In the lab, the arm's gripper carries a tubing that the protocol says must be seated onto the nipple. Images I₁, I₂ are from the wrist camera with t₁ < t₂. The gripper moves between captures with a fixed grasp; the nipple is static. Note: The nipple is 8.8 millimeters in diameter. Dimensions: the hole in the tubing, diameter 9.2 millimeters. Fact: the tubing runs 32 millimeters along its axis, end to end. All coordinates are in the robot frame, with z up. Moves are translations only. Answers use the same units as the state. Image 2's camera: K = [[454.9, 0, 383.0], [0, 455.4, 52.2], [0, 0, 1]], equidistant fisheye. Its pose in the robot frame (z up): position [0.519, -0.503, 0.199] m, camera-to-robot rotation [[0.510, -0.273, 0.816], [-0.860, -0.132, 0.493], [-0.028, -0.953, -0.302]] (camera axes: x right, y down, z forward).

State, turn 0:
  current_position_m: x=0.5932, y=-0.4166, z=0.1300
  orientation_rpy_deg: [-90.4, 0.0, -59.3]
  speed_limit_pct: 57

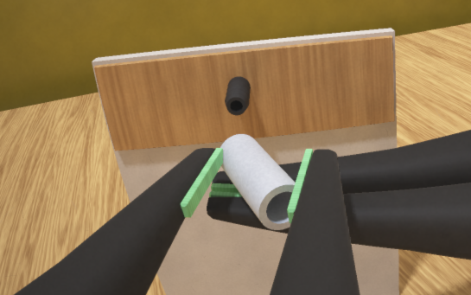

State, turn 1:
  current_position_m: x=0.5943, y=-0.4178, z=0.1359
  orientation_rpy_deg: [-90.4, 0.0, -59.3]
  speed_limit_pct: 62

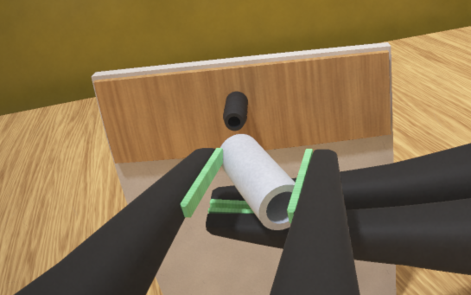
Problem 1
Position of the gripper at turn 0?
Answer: x=0.5932, y=-0.4166, z=0.1300
